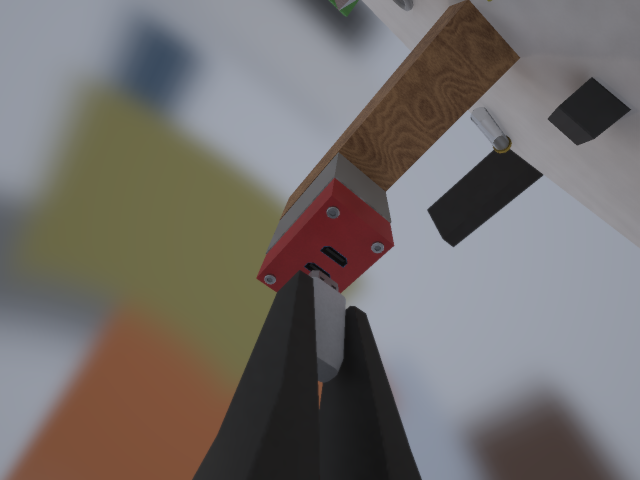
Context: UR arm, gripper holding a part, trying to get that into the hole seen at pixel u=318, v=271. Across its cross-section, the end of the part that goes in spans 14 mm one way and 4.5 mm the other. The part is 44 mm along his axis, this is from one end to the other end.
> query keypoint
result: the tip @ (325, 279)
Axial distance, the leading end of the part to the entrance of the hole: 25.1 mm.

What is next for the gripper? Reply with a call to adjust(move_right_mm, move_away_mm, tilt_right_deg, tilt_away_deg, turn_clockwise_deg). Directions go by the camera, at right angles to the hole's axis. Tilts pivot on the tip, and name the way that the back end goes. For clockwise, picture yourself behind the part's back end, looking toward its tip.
adjust(-3.5, 14.3, 0, 0, 0)

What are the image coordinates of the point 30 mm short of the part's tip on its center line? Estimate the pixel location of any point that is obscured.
(318, 332)

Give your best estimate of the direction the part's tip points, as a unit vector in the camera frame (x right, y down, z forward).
[0.09, -0.50, 0.86]

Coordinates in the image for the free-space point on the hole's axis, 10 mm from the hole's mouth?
(316, 283)

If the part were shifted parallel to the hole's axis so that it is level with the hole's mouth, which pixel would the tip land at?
(329, 248)

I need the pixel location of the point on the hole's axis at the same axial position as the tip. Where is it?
(313, 304)
